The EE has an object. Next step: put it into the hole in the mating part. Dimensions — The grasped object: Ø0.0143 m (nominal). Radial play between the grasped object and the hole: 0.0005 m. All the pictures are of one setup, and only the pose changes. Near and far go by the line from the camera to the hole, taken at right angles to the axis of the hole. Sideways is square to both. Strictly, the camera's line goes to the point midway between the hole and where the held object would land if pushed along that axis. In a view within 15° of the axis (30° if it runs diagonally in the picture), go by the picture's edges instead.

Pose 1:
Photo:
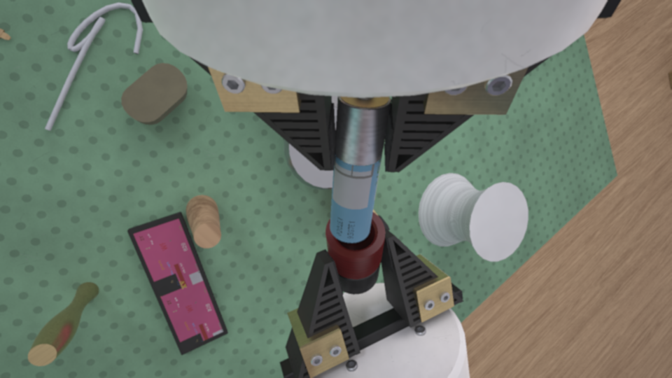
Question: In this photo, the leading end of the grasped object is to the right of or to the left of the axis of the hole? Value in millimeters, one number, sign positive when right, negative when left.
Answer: -2.0
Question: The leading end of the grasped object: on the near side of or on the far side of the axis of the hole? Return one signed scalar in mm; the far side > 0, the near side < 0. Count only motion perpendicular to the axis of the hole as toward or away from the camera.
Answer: -2.7
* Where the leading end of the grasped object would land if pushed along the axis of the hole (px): (349, 237)

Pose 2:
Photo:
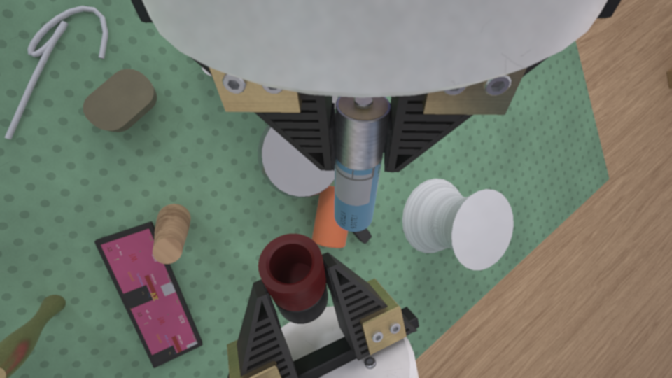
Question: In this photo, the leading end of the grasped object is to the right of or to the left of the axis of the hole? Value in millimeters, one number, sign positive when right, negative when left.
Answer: 24.9
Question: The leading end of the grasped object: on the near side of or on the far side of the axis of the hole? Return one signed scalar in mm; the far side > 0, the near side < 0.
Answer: 13.4
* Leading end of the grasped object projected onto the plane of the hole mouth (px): (353, 219)

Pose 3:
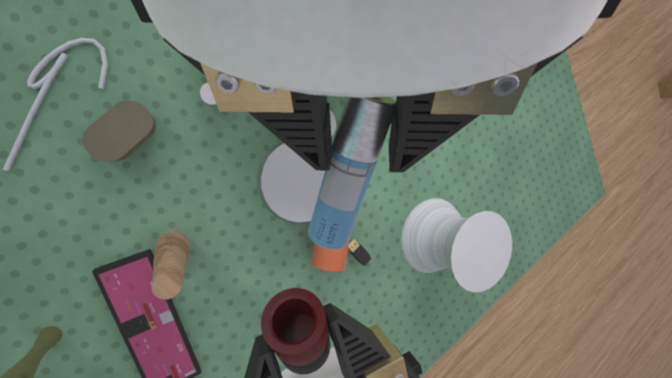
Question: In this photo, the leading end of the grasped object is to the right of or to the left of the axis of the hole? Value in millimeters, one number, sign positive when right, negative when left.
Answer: 18.1
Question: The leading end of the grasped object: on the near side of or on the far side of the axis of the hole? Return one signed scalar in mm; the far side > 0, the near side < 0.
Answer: 18.1
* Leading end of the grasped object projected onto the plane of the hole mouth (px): (330, 260)

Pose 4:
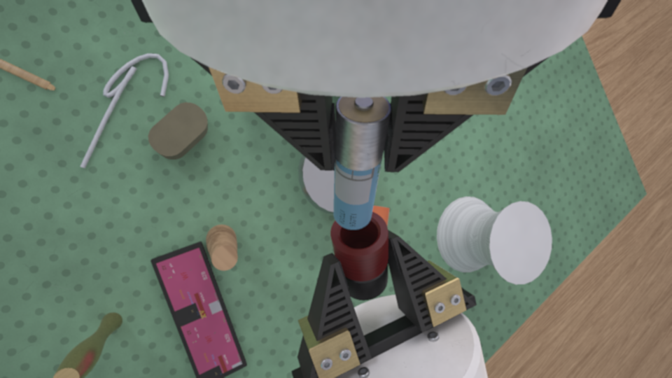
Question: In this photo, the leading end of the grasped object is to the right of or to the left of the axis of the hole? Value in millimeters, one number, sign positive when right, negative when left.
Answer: -1.7
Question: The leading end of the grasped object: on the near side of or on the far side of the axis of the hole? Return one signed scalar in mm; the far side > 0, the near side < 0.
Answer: 1.0
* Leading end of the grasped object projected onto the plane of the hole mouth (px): (354, 229)

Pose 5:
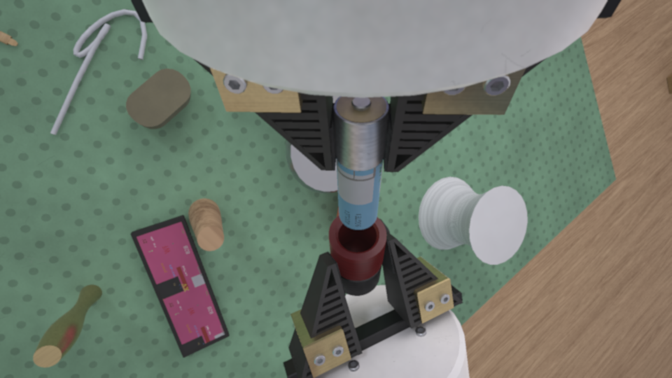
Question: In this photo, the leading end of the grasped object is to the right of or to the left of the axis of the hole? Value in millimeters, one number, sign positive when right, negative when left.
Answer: 0.1
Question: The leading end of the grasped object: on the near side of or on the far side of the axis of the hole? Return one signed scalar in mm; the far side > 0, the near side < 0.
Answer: 3.1
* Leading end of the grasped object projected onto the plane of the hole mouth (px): (357, 226)

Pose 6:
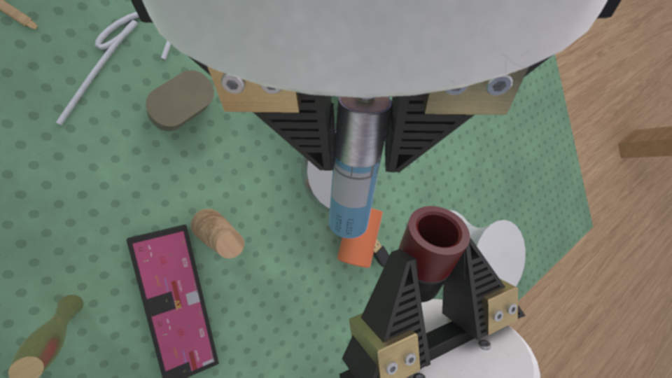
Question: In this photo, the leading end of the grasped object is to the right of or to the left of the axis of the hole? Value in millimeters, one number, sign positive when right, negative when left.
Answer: -31.8
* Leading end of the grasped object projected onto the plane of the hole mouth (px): (348, 224)

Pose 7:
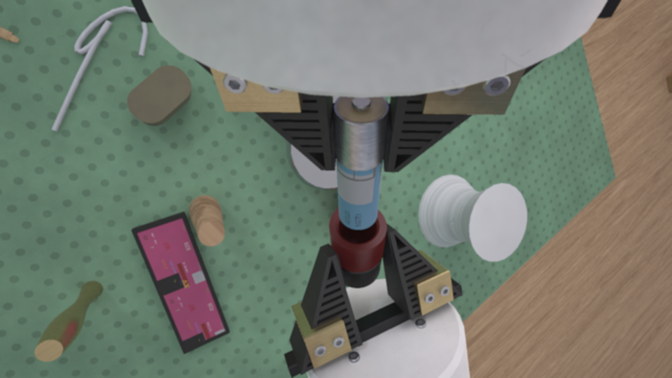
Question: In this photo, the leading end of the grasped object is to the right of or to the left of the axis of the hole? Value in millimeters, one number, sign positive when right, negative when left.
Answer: 0.0
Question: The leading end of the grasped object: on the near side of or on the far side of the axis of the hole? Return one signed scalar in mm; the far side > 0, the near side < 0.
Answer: 0.0
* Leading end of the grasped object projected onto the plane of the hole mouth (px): (357, 225)

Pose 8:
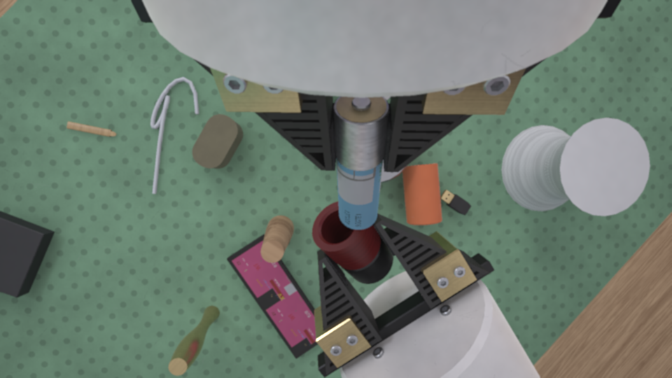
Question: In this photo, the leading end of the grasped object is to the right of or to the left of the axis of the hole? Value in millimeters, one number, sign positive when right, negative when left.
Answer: 9.0
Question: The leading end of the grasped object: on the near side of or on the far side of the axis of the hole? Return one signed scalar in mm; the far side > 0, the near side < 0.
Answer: -6.4
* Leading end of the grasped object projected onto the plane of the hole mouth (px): (362, 219)
